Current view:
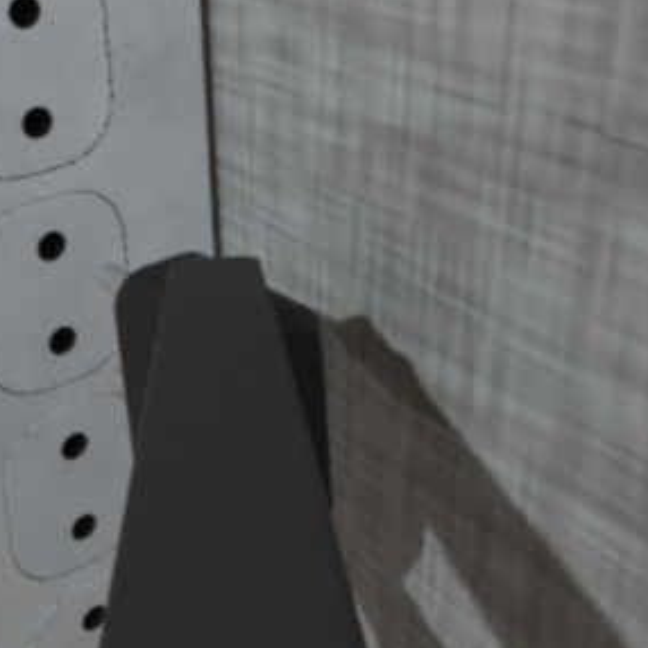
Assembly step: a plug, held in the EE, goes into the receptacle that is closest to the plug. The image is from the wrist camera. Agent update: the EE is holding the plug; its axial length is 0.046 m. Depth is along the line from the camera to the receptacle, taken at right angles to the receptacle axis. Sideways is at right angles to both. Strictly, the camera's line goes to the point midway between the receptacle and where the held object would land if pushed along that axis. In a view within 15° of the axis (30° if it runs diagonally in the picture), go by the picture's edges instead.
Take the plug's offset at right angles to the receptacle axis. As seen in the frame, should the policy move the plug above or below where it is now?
Below
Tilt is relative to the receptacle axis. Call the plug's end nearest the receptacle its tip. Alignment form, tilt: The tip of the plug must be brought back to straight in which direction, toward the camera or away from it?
The tip must be brought back 4° toward the camera.
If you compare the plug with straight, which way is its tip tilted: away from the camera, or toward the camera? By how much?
Away from the camera, 4 degrees
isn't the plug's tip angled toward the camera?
no
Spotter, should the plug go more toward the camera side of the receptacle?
Yes
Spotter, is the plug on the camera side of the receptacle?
No
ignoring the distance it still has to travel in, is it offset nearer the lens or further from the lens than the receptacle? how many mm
further from the lens, 1.8 mm
